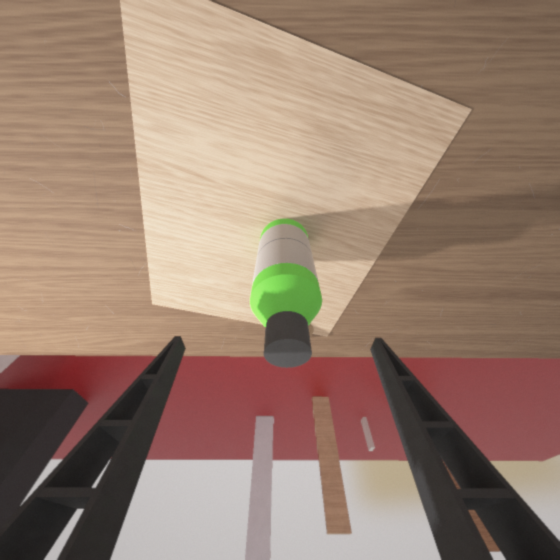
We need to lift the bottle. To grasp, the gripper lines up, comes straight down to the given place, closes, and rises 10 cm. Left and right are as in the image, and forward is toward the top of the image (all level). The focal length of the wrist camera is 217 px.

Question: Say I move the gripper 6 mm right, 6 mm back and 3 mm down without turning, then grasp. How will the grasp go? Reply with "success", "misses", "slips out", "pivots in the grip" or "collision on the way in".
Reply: success
